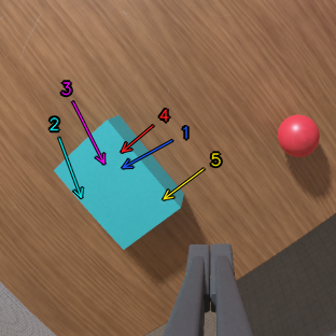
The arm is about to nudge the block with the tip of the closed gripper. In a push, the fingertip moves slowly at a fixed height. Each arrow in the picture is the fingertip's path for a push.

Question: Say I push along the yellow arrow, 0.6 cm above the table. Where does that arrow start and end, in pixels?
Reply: From (203, 169) to (163, 198)

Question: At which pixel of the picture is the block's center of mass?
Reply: (120, 182)

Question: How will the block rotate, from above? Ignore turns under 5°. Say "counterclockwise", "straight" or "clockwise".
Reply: clockwise
